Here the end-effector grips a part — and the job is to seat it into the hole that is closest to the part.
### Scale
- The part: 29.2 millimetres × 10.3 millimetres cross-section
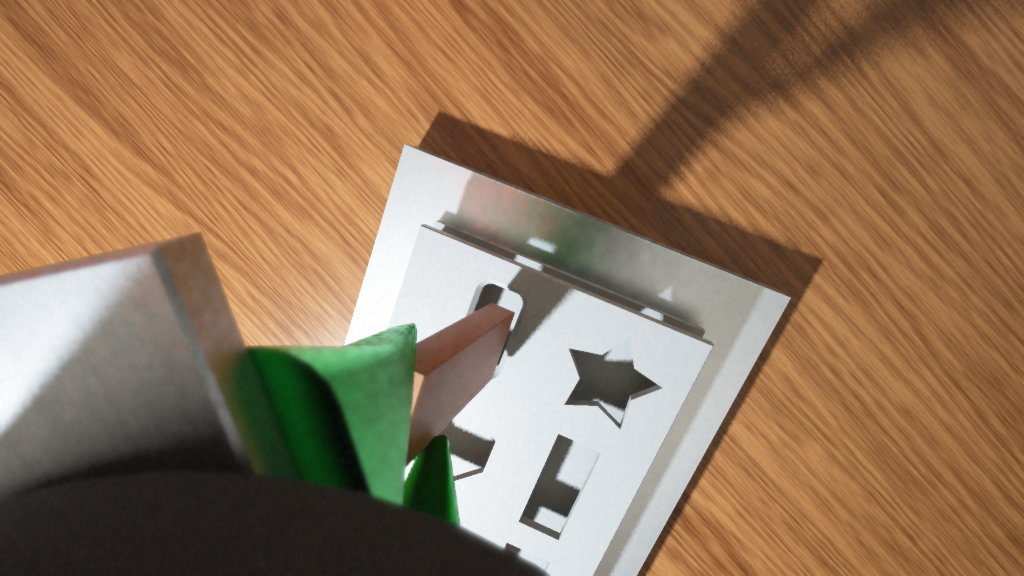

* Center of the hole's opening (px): (488, 330)
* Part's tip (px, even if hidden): (491, 341)
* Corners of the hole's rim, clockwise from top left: (483, 281), (525, 298), (493, 378), (454, 361)
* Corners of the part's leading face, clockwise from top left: (491, 303), (514, 312), (491, 378), (469, 369)
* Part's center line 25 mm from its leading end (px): (469, 359)
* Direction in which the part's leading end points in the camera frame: [0.26, -0.13, 0.96]
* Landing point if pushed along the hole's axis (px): (495, 336)
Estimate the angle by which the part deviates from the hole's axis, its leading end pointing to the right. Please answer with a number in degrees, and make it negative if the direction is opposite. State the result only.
5
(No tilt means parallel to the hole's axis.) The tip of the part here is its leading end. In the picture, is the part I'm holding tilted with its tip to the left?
No
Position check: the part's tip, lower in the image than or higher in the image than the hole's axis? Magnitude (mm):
2.2 mm lower
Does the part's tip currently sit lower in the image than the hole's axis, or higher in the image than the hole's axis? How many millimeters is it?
2.2 mm lower
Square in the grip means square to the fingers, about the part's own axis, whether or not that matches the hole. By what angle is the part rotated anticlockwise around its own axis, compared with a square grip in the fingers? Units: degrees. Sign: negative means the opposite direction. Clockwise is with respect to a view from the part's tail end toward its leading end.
-29
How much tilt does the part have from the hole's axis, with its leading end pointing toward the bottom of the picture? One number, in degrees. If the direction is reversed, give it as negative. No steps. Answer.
4
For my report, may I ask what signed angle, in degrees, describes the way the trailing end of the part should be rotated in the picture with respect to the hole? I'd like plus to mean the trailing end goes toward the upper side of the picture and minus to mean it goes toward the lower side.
-4°
